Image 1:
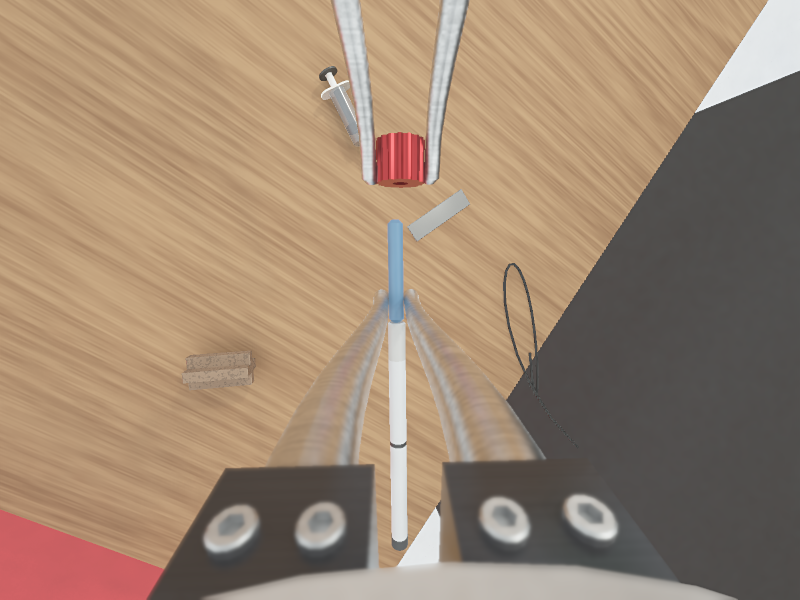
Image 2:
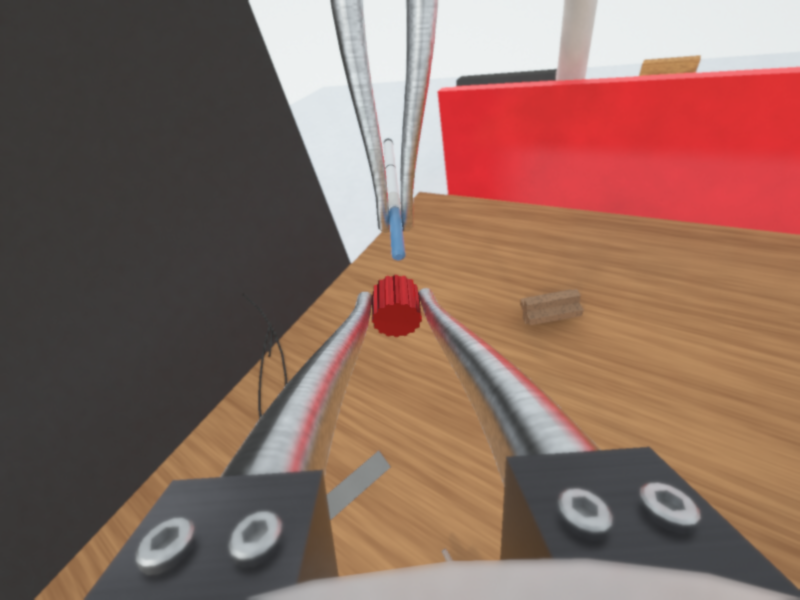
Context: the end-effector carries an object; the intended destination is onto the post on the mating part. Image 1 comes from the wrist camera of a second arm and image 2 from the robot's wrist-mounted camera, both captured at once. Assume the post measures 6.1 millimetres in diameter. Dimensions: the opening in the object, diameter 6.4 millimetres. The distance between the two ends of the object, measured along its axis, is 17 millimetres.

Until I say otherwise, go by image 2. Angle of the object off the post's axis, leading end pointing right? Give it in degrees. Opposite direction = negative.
1
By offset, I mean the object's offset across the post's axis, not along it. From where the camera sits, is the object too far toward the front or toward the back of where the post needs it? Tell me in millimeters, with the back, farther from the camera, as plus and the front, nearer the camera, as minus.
+7.1 mm
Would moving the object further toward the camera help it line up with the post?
Yes
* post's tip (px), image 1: (395, 219)
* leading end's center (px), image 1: (400, 183)
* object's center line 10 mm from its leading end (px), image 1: (400, 157)
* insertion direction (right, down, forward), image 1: [0.01, 0.99, 0.15]
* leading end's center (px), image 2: (395, 292)
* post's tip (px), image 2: (398, 257)
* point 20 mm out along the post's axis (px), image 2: (401, 286)
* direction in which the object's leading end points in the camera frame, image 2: [-0.05, -0.69, 0.73]
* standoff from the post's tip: 15.1 mm
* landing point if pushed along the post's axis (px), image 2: (393, 270)
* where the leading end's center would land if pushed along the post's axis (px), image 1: (400, 221)
